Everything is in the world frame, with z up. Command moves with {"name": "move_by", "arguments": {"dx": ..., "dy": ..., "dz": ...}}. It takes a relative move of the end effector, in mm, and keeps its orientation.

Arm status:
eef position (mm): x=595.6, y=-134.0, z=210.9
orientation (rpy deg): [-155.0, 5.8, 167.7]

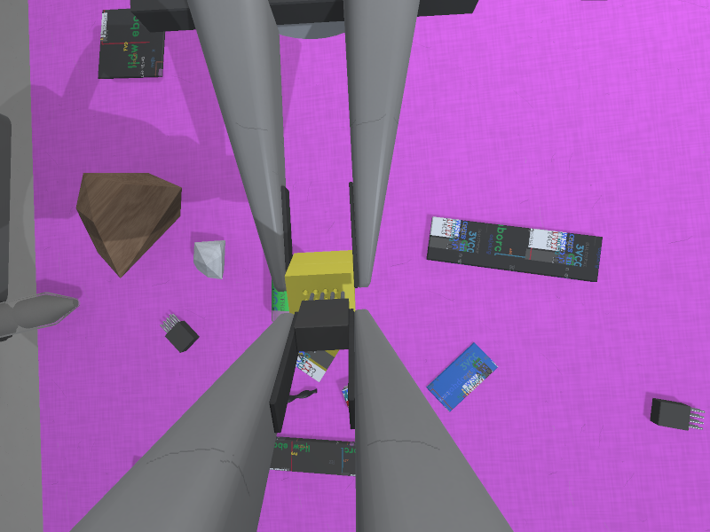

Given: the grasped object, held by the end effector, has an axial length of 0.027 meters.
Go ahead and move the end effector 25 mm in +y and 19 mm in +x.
{"name": "move_by", "arguments": {"dx": 19.0, "dy": 25.0, "dz": 0.0}}
